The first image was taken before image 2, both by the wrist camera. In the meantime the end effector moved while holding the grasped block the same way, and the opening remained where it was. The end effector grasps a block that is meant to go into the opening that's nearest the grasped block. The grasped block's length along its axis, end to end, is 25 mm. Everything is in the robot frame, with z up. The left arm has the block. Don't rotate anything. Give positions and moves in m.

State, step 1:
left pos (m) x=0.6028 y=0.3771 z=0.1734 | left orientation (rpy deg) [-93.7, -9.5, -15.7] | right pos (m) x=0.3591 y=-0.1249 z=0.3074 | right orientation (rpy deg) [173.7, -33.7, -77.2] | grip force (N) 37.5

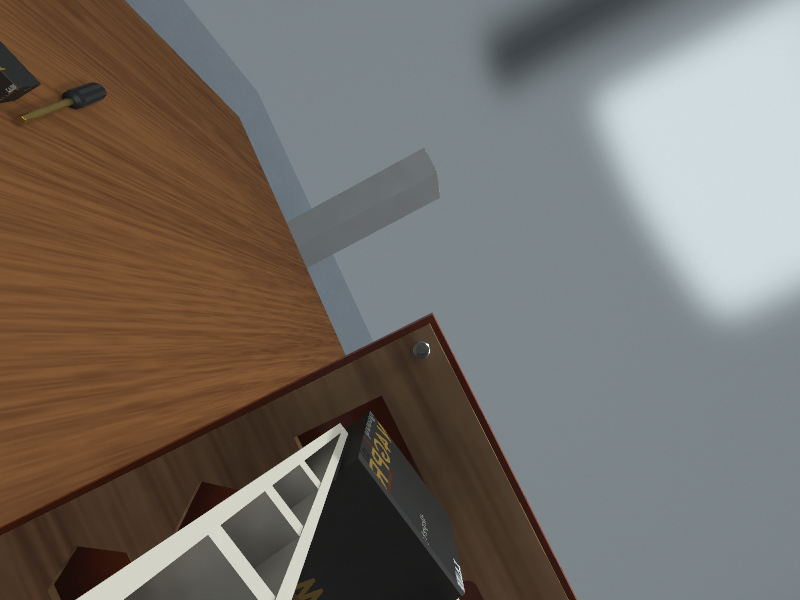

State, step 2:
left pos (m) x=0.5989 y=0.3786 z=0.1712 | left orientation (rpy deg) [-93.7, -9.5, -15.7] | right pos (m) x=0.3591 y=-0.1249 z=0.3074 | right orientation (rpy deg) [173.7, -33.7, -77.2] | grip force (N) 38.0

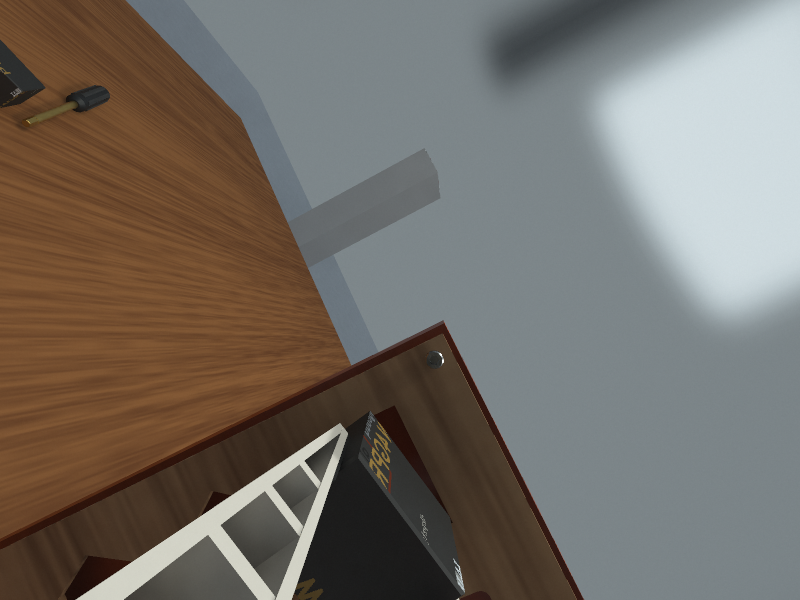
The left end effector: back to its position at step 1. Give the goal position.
x=0.6028 y=0.3771 z=0.1734
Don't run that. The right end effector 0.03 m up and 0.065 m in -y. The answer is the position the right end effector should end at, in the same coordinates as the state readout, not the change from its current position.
x=0.3591 y=-0.1899 z=0.3374
